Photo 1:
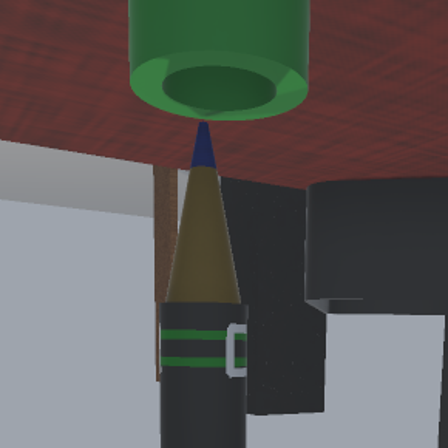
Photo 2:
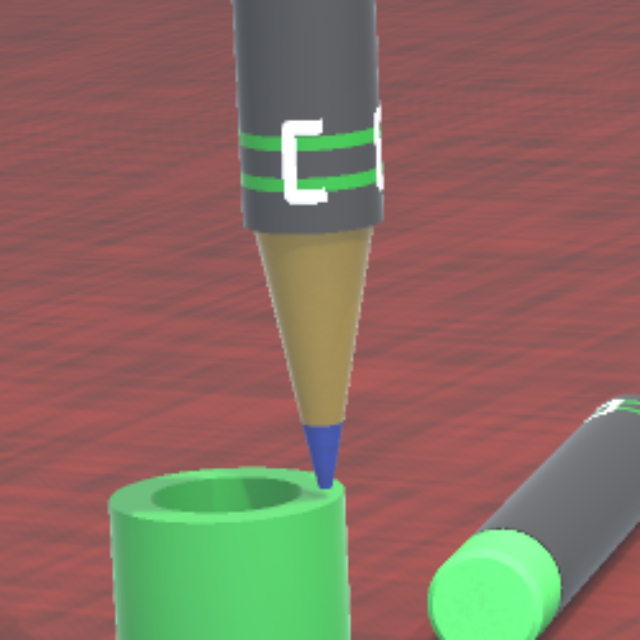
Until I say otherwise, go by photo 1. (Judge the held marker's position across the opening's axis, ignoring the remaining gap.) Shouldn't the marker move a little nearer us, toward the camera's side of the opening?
Yes
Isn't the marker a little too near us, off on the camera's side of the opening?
No
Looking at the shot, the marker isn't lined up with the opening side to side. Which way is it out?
Left
